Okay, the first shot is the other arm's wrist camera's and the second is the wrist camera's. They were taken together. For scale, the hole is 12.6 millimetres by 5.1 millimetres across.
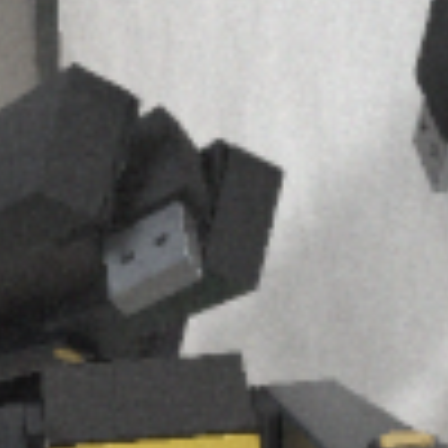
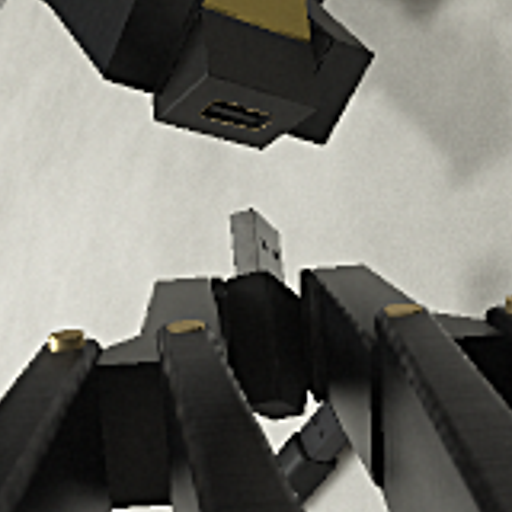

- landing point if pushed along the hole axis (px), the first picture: [170, 387]
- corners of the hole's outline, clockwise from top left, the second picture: [199, 114], [216, 99], [274, 117], [256, 130]
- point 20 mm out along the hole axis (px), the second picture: [248, 220]
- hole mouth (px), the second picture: [237, 115]
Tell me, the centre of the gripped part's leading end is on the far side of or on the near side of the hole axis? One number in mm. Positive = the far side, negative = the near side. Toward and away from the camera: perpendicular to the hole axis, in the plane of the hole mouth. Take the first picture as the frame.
-2.5
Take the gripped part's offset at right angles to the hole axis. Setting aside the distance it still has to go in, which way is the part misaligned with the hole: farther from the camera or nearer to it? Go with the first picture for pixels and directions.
Nearer
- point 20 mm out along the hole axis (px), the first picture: [129, 299]
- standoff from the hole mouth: 18.7 mm
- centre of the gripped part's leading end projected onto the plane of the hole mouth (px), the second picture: [243, 127]
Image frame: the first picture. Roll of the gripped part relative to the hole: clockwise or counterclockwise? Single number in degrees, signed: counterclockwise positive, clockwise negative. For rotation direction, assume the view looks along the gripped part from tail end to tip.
-30
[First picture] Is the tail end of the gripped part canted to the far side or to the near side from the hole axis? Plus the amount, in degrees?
0°
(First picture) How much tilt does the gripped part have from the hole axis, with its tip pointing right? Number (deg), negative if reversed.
0
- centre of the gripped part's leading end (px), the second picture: [254, 223]
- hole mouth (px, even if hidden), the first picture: [142, 405]
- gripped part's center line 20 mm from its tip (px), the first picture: [143, 195]
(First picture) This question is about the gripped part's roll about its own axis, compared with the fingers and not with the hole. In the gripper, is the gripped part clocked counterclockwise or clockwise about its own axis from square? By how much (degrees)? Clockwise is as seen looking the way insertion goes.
26° counterclockwise
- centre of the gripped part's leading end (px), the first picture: [156, 287]
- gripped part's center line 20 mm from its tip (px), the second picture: [266, 332]
